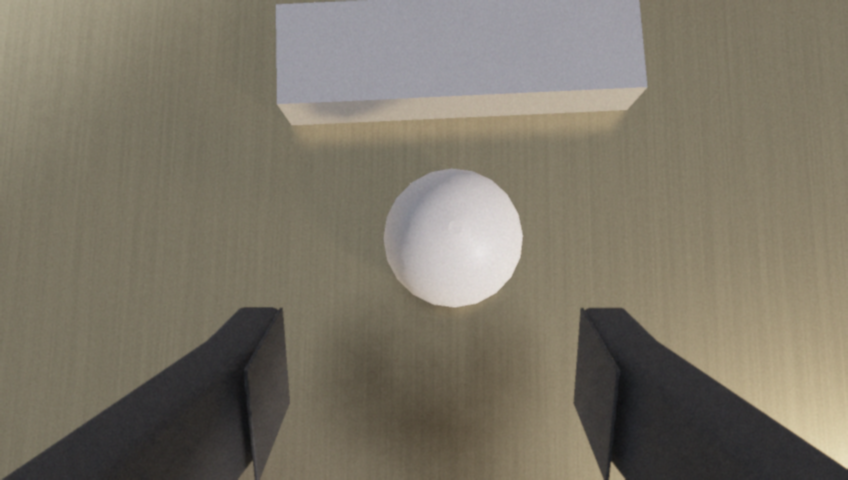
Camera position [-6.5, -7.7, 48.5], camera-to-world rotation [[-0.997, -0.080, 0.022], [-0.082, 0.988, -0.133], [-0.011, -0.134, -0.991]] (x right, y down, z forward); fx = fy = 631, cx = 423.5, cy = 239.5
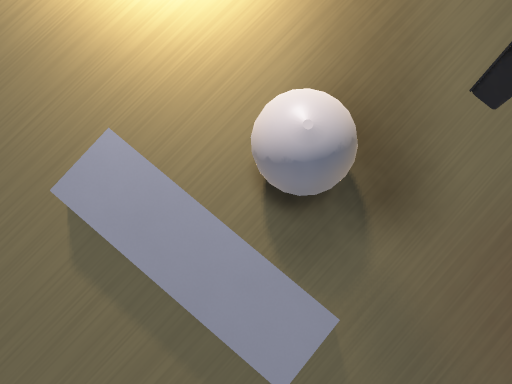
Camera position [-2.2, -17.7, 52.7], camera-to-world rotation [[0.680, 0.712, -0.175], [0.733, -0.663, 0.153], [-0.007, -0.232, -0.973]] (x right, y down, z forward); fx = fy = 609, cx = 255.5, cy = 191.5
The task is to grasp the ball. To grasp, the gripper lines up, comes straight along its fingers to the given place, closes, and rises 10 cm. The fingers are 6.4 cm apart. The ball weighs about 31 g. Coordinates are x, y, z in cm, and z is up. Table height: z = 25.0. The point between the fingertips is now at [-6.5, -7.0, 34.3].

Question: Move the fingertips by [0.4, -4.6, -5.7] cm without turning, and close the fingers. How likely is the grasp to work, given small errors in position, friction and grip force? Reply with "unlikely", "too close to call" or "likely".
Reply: too close to call

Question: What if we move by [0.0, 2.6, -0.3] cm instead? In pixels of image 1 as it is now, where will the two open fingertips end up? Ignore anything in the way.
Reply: [276, 473] and [567, 474]

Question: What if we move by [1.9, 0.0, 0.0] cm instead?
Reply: [203, 348] and [491, 349]

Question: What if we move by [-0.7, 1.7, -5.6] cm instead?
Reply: [343, 403] and [553, 404]
